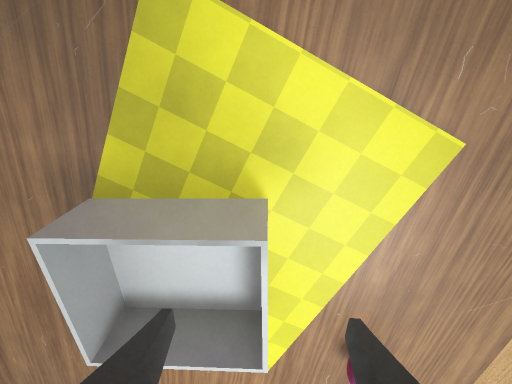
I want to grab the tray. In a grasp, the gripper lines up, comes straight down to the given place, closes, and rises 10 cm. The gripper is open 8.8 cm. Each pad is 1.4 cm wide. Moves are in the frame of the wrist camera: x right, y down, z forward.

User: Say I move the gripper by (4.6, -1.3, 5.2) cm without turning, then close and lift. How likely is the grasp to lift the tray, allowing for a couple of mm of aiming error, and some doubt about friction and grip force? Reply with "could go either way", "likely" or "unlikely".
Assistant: could go either way

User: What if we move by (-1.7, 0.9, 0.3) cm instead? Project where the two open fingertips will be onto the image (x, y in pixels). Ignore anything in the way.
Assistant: (144, 332) and (311, 341)

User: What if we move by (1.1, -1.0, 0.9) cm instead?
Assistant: (200, 292) and (361, 300)
